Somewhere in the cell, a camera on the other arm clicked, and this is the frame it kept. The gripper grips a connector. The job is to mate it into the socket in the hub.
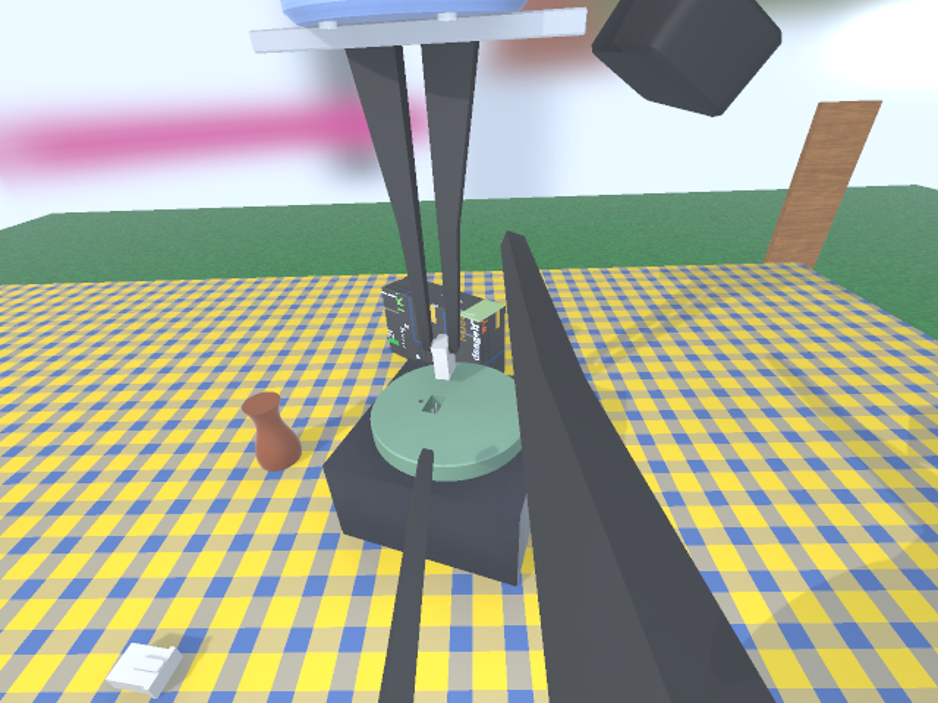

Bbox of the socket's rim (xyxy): [421, 394, 446, 414]
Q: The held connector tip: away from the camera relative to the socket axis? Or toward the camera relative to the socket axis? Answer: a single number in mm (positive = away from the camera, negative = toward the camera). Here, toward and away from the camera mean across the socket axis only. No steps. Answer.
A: +17.4
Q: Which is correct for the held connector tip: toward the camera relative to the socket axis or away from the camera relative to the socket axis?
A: Away
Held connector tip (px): [446, 373]
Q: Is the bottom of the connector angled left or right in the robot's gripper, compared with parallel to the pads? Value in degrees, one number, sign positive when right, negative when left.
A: +2
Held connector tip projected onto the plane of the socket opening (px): [446, 379]
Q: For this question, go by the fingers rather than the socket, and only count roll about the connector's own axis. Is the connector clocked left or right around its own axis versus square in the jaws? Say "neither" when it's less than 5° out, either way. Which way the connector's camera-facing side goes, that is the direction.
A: neither
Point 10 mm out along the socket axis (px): [432, 386]
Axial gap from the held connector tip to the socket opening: 4.1 mm
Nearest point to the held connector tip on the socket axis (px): [433, 396]
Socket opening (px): [434, 404]
